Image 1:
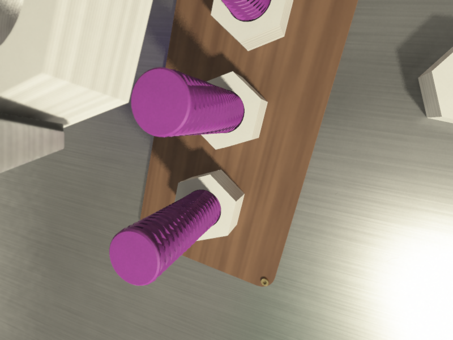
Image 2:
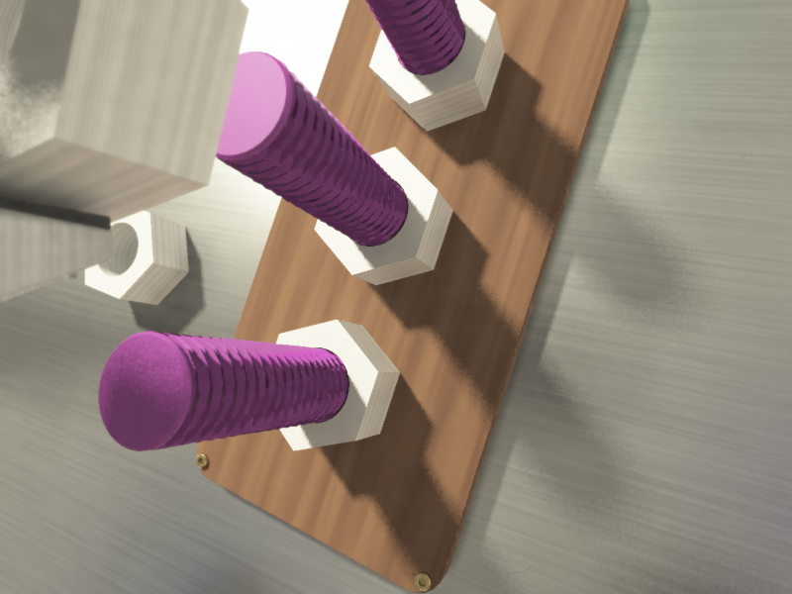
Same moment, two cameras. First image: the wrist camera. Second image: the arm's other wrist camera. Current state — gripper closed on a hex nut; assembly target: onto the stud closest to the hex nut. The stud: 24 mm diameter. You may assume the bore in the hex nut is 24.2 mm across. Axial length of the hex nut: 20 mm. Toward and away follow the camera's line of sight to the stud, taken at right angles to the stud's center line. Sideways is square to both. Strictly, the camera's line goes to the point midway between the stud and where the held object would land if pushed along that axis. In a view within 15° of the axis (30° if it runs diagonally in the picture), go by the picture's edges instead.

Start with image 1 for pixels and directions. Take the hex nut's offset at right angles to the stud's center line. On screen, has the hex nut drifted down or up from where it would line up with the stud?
Up
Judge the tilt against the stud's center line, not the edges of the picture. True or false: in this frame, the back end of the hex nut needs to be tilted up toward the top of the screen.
False
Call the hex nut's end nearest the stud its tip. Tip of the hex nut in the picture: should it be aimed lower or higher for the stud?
higher
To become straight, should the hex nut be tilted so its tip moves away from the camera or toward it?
It should be tilted so its tip moves away from the camera.
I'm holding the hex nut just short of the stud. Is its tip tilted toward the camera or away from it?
Toward the camera.
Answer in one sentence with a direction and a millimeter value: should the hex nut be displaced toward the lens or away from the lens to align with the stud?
It should be displaced 7.3 mm toward the lens.
